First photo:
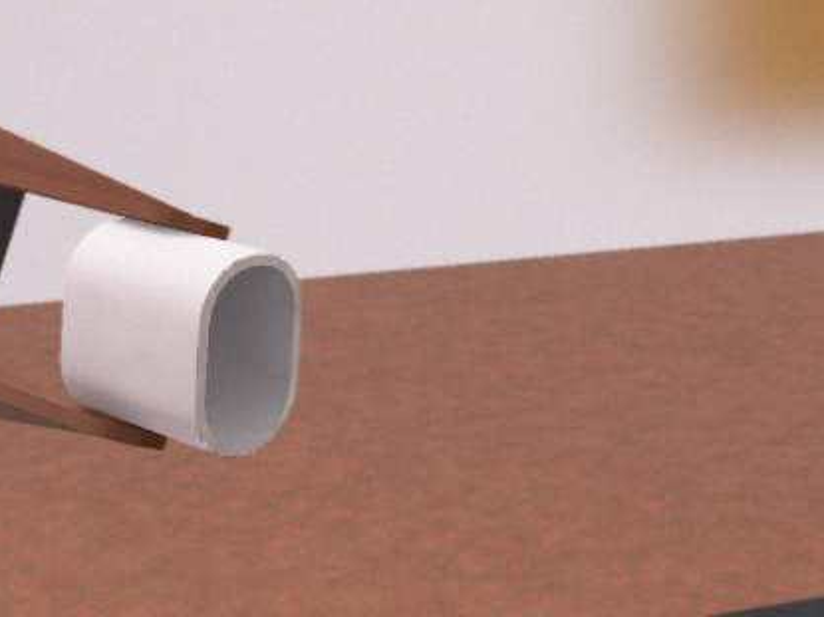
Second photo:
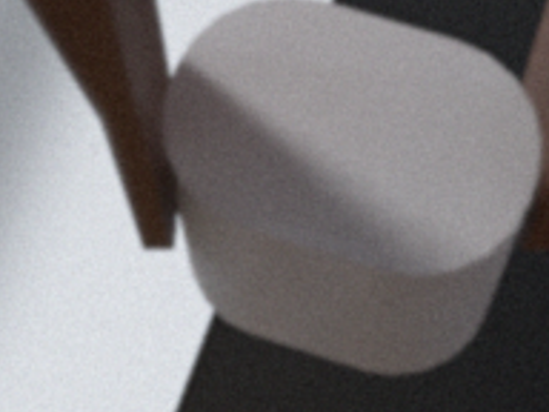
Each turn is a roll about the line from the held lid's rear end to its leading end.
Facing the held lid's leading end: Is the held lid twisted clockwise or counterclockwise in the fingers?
counterclockwise

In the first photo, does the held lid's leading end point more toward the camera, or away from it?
toward

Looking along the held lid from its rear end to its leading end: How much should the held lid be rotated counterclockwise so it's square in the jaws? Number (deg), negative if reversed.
18.6

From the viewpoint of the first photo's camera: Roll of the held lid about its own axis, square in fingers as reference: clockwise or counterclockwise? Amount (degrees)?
18.6 degrees counterclockwise

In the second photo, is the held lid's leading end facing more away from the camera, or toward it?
away

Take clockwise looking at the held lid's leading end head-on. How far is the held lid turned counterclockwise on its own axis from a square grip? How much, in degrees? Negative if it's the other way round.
18.6
